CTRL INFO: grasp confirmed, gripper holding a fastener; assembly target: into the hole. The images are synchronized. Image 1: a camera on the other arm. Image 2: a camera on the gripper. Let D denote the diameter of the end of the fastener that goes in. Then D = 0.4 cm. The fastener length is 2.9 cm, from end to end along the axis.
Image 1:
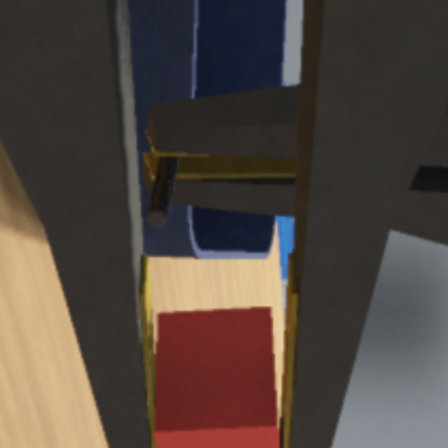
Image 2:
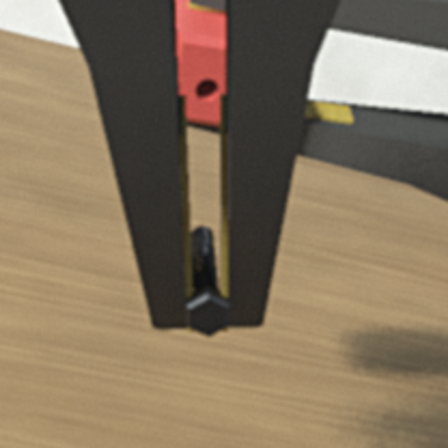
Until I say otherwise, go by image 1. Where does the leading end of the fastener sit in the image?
(156, 219)
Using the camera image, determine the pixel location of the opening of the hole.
(212, 361)
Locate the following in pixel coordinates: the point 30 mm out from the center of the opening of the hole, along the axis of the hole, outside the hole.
(210, 231)
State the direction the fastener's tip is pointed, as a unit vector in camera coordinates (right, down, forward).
[-0.08, 0.76, -0.64]
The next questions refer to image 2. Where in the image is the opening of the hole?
(207, 90)
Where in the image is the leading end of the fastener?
(201, 235)
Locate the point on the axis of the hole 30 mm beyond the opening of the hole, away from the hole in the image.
(231, 160)
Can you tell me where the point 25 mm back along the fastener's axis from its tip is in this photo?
(207, 304)
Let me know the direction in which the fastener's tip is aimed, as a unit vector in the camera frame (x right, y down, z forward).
[-0.07, -0.49, 0.87]
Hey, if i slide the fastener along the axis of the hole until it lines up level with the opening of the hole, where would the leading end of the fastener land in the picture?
(175, 135)
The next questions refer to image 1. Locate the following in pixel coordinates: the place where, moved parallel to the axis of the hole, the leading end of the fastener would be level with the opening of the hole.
(153, 381)
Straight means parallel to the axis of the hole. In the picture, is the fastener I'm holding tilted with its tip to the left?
Yes
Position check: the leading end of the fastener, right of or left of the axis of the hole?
left
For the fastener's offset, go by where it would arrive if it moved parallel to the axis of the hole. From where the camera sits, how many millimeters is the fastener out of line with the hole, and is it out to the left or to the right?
9.7 mm, to the left
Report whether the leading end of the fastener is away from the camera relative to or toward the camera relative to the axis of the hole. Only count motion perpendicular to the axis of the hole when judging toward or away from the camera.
away
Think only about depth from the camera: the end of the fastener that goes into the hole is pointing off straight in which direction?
Toward the camera
